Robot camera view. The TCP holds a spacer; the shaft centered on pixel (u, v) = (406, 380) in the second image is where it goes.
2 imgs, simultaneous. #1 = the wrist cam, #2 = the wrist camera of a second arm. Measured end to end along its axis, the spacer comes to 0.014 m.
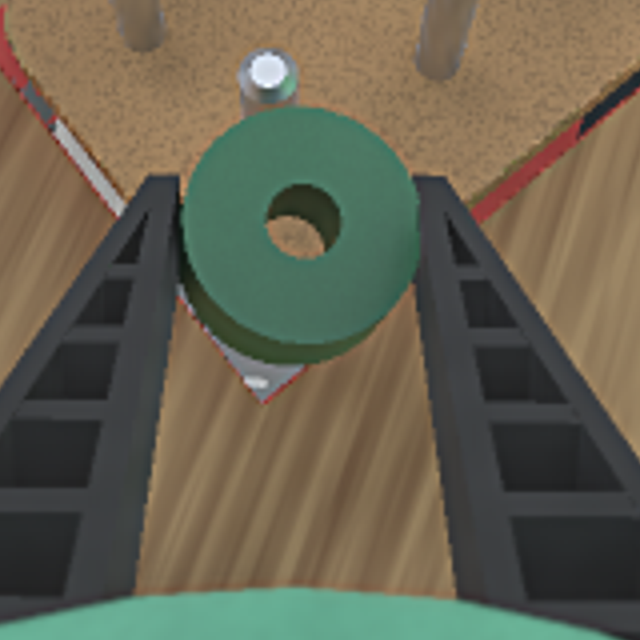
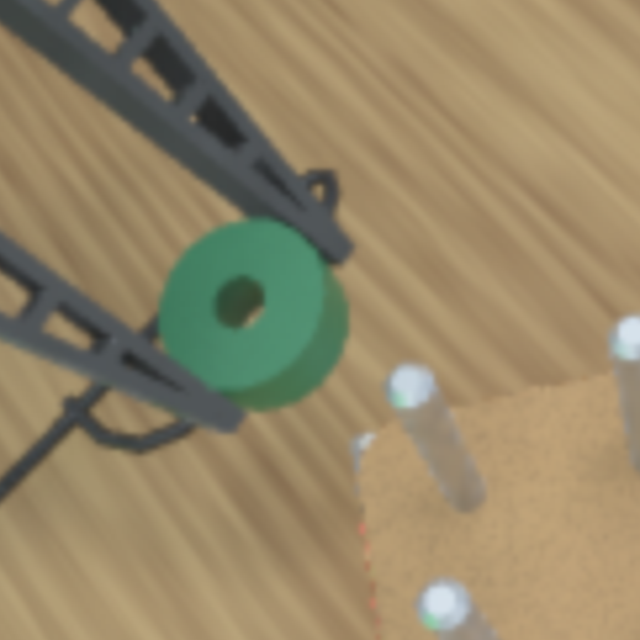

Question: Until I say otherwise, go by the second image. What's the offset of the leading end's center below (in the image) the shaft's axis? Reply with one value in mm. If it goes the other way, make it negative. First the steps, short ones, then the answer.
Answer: Leading end at (269, 329), shaft at (406, 380)
Gap along the axis ≈ 2.5 mm
Pushed straight on, it lands at (274, 335)
Its miss has a component of 51.8 px toward the top of the picture
Scale that way ≈ 5.45 px/mm
Offset = 51.8 / 5.45 = 9.5 mm
So: -9.5
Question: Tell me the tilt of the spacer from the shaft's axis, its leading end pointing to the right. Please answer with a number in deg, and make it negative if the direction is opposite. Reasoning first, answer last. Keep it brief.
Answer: Leading end at (269, 329)
10 mm back along its center line: (247, 310)
If it were straight, that would be at (250, 302)
The difference has a component of 2.4 px to the left
At about 5.77 px/mm, that's 2.4 / 5.77 = 0.4 mm
Its back end leans asin(0.4 / 10) = 2° that way, so its leading end points to the right
So: 2
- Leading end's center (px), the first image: (289, 251)
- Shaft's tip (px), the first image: (268, 70)
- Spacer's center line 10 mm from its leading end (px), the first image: (299, 229)
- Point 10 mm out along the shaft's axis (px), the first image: (266, 43)
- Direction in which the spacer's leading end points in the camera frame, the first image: [-0.12, 0.45, 0.89]
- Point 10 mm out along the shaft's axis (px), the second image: (392, 354)
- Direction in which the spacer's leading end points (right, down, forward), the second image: [0.12, 0.19, 0.97]
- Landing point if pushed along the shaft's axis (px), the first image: (289, 255)
